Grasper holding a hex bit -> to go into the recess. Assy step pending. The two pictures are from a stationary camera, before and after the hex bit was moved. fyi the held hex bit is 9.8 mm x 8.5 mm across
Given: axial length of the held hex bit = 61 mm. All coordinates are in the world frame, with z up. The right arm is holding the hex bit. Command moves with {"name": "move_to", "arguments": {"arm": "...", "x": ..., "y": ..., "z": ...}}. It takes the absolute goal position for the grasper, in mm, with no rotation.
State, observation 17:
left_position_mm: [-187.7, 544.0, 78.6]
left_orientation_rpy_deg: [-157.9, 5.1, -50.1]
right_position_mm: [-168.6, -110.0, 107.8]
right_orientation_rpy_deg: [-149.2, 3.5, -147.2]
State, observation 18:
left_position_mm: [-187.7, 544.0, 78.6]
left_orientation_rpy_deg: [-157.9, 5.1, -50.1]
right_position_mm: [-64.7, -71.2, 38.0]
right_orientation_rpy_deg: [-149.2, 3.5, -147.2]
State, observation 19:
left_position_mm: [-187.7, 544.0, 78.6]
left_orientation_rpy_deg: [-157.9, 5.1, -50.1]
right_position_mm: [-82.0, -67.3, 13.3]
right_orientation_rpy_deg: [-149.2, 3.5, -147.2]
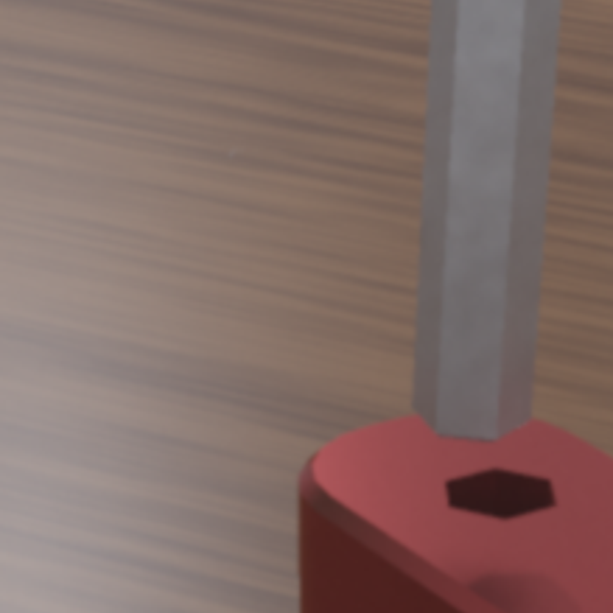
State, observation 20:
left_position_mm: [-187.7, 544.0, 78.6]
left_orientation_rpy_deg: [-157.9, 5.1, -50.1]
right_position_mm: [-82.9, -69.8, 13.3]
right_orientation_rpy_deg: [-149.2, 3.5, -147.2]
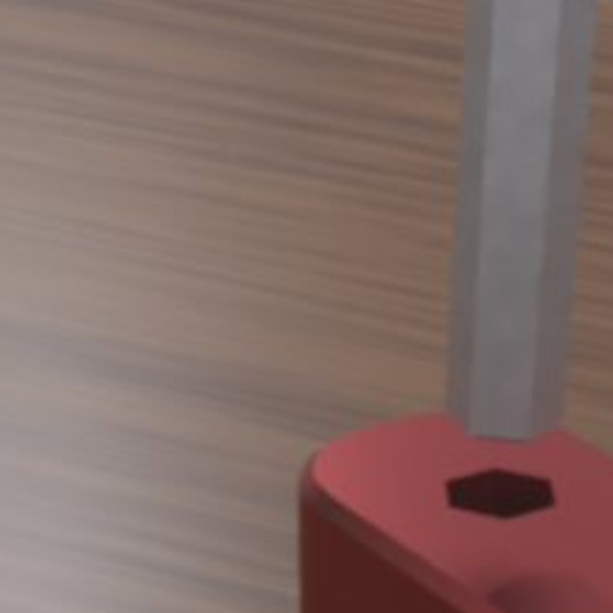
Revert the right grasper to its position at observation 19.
{"name": "move_to", "arguments": {"arm": "right", "x": -82.0, "y": -67.3, "z": 13.3}}
